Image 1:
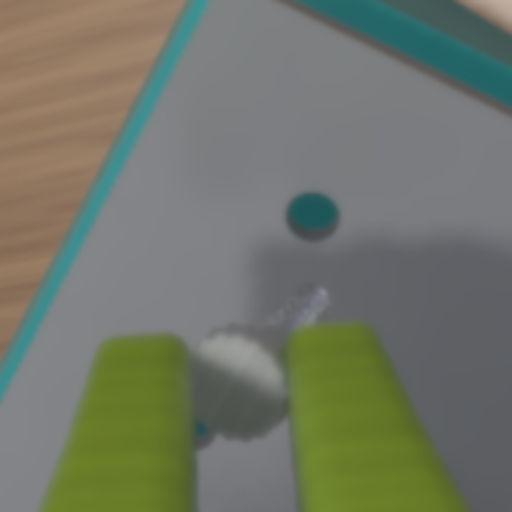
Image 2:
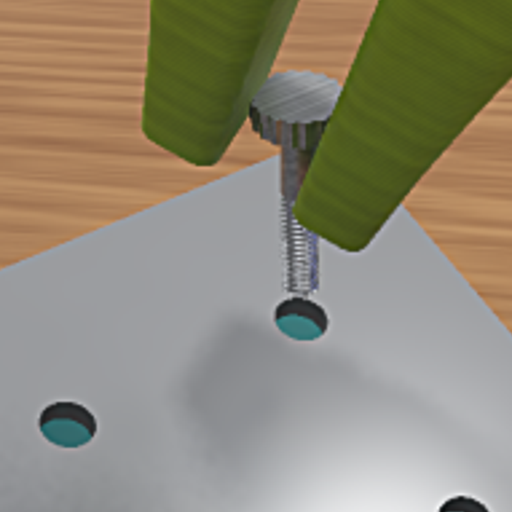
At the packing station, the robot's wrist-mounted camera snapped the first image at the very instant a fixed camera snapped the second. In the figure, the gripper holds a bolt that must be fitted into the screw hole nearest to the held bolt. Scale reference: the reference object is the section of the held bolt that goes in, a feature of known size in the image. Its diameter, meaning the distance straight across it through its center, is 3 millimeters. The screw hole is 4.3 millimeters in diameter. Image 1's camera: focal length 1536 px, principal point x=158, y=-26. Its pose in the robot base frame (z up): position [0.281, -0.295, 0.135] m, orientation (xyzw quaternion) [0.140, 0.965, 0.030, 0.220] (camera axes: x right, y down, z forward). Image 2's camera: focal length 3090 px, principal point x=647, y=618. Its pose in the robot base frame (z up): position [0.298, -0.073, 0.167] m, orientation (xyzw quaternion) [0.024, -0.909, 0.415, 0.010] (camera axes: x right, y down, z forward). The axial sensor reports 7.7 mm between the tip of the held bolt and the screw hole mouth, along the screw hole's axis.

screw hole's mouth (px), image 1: x=312, y=216
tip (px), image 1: x=311, y=302
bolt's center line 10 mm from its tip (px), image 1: x=268, y=349
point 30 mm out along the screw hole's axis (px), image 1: x=299, y=434
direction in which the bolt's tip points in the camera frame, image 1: [0.38, -0.13, 0.91]
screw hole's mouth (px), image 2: x=301, y=319
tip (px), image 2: x=300, y=286
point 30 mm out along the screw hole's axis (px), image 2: x=372, y=62
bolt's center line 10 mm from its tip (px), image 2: x=299, y=177
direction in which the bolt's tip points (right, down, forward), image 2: [-0.07, 0.74, 0.67]
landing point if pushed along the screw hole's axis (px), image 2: x=283, y=347
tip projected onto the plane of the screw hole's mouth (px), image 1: x=314, y=255
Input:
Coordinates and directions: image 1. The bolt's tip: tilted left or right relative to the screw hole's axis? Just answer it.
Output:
right
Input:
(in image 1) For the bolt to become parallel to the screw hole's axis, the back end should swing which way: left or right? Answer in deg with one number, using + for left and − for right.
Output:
-16
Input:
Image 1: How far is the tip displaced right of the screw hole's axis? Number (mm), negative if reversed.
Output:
0
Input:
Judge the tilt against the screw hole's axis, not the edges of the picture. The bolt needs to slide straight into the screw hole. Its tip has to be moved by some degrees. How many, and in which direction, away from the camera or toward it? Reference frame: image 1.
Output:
8 degrees, toward the camera.
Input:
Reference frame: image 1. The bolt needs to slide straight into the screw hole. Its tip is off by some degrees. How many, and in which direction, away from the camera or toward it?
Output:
8 degrees, away from the camera.
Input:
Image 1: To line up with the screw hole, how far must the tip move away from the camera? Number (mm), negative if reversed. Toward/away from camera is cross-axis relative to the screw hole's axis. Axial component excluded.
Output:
-3
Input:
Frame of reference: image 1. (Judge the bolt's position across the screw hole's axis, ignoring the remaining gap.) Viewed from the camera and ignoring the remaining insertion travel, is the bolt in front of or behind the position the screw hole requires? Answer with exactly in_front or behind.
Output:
behind
